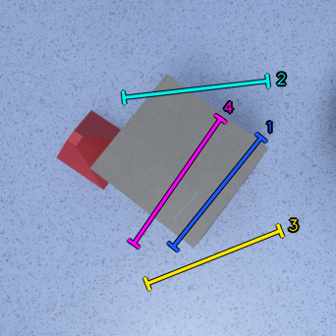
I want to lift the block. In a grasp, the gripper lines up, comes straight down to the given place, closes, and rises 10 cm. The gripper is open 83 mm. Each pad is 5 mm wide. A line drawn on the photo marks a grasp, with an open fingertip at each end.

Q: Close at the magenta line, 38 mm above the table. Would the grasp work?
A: Yes
